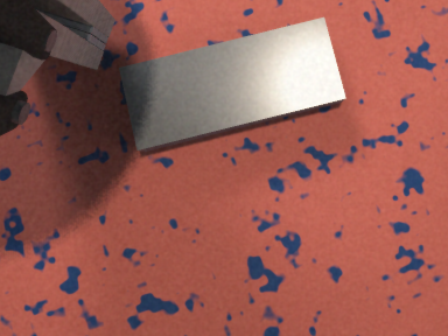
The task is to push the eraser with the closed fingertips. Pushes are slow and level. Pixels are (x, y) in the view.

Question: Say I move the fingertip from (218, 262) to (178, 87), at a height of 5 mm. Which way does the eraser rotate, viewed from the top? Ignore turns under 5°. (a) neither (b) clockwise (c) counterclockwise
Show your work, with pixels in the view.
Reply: In the view, it goes mostly up.
The center of mass is at (233, 85).
The push's line passes left of the center of mass.
Pushing up, left of the center of mass, turns it clockwise.
Answer: b
